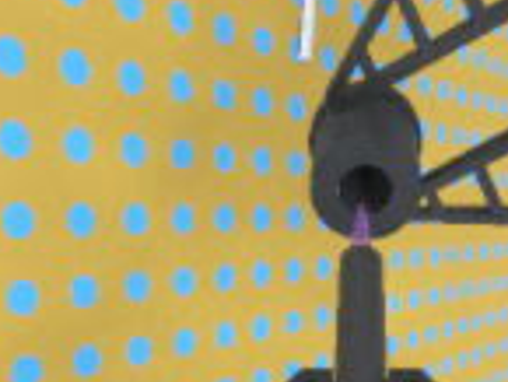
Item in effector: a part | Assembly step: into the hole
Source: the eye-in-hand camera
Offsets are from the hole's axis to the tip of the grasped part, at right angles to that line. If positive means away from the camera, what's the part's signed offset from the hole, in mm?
+2 mm
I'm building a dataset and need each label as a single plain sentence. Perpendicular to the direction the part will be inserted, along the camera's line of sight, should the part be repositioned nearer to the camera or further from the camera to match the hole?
It should be repositioned nearer to the camera.
